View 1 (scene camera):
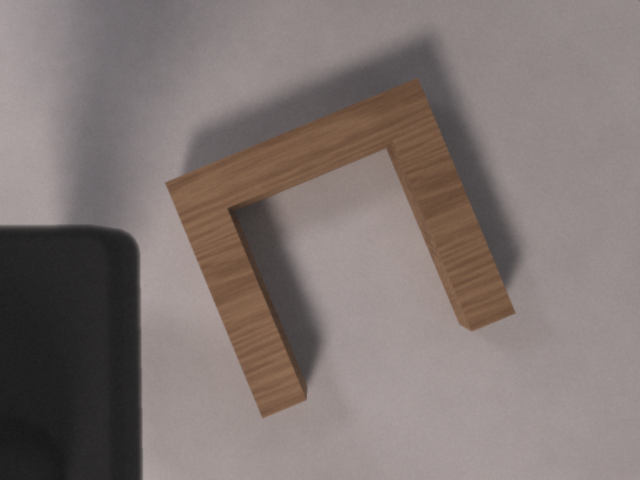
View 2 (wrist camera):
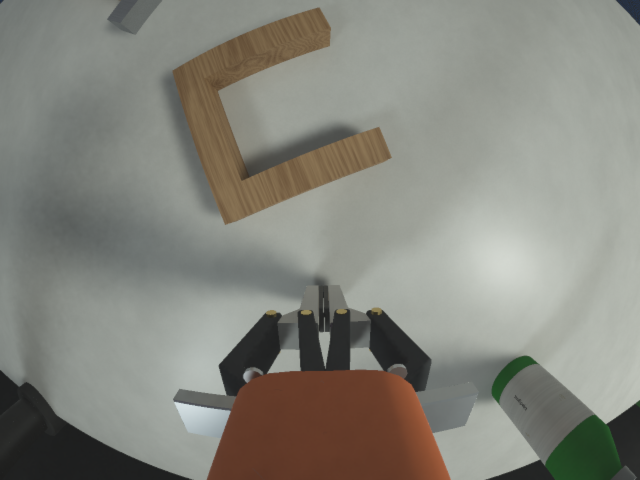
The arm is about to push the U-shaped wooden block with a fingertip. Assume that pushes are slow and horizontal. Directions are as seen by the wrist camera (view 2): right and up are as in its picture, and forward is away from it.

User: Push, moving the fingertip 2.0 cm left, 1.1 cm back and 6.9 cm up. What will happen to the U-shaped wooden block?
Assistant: It slides along with almost no turn.

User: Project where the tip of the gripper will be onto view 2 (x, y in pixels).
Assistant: (287, 171)

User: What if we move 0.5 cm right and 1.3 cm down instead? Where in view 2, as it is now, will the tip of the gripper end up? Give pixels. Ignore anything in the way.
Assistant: (332, 317)
